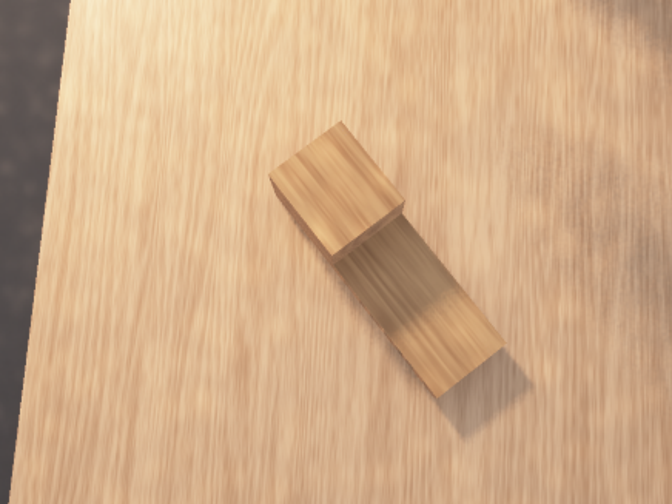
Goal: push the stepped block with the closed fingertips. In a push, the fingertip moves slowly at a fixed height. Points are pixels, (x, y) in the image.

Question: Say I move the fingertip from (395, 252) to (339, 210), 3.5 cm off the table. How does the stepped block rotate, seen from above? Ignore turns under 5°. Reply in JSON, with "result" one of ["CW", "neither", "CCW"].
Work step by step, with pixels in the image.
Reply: In the image, it goes mostly left.
The center of mass is at (366, 236). Projected to the push's height, it's at (367, 228).
The push's line passes through the center of mass.
Pushing left, through the center of mass, slides it with almost no turn.
Answer: {"result": "neither"}
